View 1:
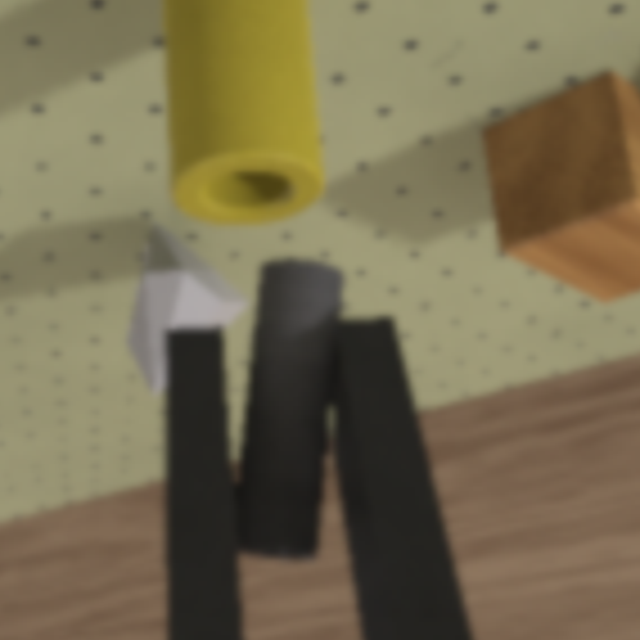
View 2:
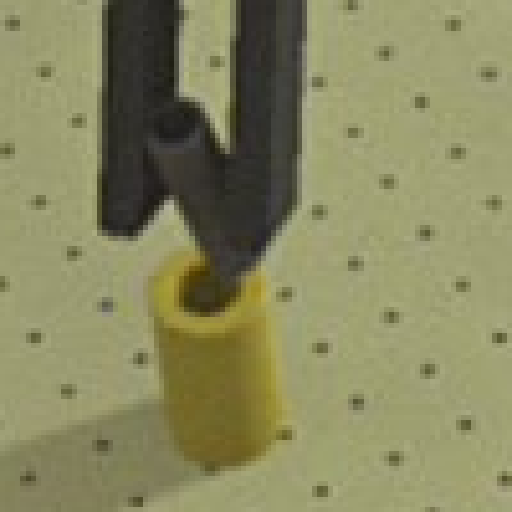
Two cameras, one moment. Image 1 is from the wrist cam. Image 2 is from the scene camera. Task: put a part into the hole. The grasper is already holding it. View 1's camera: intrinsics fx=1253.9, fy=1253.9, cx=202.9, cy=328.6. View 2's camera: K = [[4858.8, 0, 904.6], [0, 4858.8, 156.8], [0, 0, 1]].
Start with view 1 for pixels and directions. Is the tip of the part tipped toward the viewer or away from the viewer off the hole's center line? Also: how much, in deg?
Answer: 5.5° toward

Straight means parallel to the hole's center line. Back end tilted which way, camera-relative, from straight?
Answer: Away from the camera.

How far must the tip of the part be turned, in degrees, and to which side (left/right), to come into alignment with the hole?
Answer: 9.9 degrees, left
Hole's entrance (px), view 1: x=247, y=193
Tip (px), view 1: x=302, y=272
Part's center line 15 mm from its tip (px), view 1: x=286, y=418
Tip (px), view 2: x=235, y=250
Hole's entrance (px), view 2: x=205, y=287
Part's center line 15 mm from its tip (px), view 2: x=203, y=184
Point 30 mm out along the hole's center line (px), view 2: x=182, y=137
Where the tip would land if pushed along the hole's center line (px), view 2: x=242, y=293
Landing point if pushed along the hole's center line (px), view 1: x=295, y=192

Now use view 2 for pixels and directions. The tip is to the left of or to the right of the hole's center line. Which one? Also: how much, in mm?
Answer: 5 mm right

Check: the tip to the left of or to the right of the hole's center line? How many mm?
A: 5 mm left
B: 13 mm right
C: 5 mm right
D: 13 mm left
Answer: C
